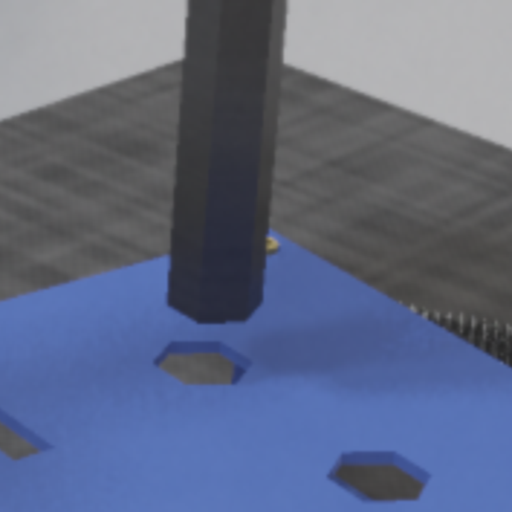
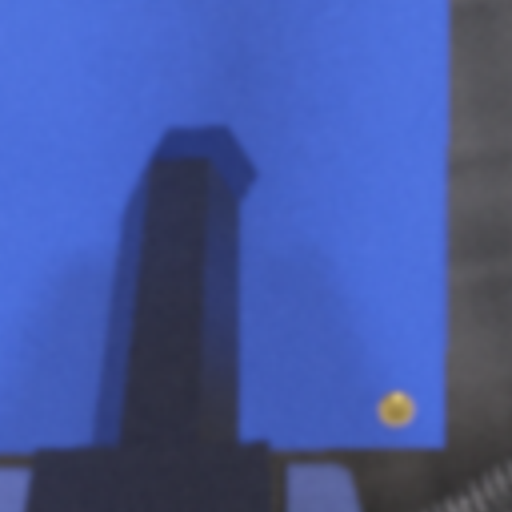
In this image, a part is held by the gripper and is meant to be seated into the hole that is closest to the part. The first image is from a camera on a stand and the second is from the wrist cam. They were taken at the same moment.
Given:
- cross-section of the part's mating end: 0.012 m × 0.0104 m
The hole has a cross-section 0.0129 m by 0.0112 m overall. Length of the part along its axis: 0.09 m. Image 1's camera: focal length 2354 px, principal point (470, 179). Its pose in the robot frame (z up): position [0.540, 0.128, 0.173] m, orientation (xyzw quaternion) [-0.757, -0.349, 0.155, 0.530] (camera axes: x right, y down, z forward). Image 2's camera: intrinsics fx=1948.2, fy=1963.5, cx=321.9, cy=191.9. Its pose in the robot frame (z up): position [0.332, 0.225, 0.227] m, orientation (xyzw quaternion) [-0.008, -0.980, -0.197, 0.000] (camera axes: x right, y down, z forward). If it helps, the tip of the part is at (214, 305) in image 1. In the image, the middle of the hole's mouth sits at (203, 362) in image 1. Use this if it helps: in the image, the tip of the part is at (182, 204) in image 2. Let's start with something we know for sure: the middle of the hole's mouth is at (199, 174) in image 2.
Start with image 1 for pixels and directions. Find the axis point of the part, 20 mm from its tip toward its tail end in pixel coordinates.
(226, 155)
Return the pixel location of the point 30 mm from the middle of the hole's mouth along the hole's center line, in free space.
(225, 143)
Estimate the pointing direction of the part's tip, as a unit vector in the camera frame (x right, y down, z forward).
[-0.11, 0.92, 0.37]
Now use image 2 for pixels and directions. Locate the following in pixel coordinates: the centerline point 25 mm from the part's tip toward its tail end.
(174, 311)
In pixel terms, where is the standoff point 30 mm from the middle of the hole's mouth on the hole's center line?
(182, 297)
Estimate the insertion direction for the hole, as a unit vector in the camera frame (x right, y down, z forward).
[0.00, -0.39, 0.92]
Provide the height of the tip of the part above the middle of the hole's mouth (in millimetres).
8.7 mm
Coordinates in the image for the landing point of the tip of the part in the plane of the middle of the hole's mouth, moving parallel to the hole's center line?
(187, 172)
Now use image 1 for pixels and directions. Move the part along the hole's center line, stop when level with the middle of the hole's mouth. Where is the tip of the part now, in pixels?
(207, 367)
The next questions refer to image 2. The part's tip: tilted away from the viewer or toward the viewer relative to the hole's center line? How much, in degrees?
0 degrees
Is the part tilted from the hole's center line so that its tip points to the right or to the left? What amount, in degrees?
Left, 2 degrees
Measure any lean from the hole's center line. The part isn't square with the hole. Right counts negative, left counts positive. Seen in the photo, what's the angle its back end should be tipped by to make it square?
2°
